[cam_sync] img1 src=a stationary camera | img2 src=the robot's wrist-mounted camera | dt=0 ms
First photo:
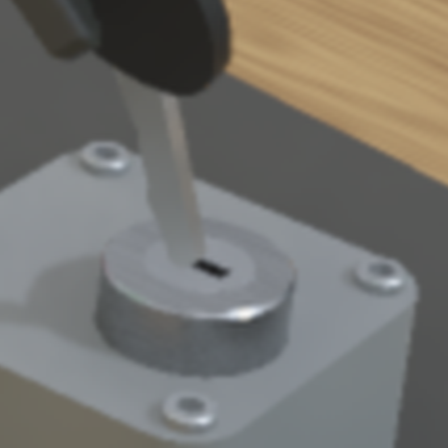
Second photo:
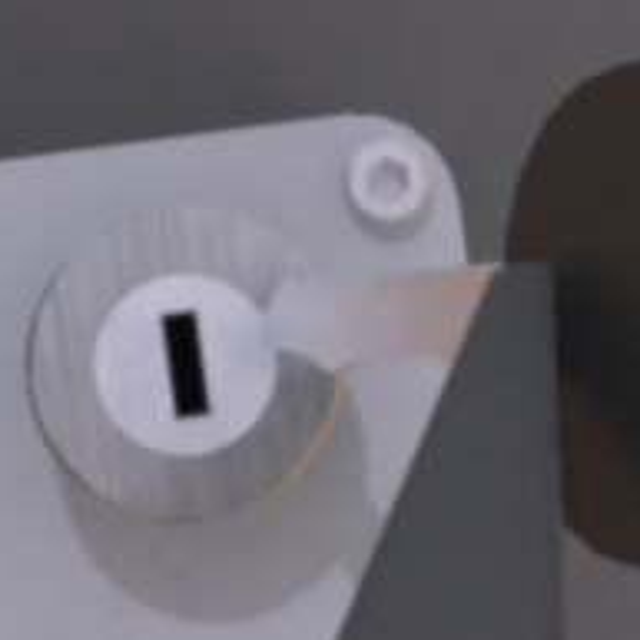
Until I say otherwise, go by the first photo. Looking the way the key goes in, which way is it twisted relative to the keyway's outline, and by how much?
Clockwise, 7°
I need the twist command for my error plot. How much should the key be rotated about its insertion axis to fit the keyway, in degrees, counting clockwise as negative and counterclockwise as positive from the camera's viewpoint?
7°
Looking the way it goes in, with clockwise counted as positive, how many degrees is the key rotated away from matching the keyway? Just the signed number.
+7
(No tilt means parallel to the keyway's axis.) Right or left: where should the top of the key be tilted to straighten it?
right
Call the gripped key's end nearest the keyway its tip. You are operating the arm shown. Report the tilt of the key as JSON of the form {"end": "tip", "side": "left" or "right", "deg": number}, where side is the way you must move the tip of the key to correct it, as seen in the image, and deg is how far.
{"end": "tip", "side": "left", "deg": 12}
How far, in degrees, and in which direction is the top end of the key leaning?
12° to the left
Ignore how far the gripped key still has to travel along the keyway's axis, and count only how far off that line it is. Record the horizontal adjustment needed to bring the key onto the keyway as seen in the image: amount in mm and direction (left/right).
2.0 mm right
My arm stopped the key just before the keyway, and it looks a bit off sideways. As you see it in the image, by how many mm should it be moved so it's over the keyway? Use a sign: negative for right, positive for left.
-2.0 mm
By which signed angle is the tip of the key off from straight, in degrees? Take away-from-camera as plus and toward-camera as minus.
+20°
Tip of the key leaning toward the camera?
No
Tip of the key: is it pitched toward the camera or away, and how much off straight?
Away, 20°
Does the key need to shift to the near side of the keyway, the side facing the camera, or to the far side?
far
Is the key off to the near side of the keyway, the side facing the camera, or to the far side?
near
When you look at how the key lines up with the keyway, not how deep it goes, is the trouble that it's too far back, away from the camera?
No
